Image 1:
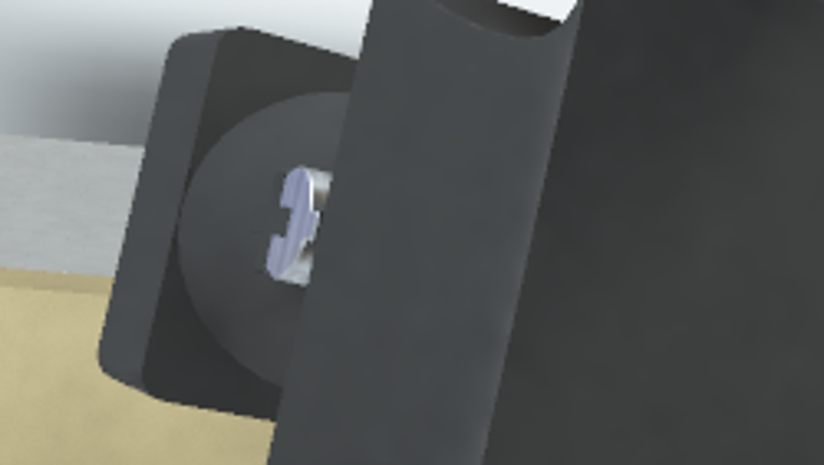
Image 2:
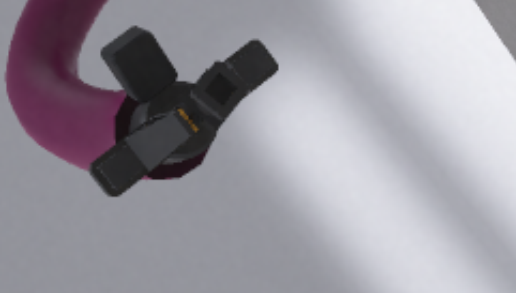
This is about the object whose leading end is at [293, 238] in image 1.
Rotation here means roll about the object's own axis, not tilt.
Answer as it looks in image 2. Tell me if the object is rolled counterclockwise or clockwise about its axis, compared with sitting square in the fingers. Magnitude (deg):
Counterclockwise, 13 deg
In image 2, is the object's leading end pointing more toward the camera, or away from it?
Toward
